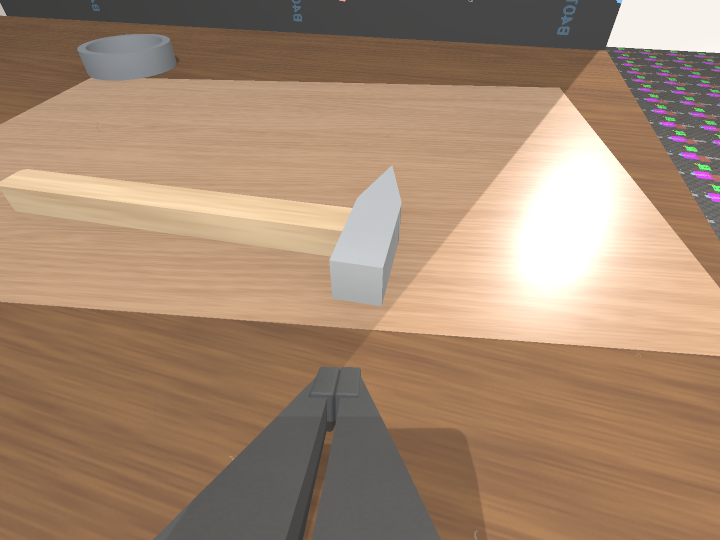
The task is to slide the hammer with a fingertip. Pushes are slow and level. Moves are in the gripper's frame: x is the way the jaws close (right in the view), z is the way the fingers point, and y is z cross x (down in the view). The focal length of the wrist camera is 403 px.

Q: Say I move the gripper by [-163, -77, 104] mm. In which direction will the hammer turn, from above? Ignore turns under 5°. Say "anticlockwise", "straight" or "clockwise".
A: clockwise

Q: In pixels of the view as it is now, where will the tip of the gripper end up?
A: [74, 182]

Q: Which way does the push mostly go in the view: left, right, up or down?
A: left

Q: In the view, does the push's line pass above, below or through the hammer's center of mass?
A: Below it

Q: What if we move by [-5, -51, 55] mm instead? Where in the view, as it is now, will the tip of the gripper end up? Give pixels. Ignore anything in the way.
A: [339, 229]

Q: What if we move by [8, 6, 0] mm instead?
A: [364, 401]
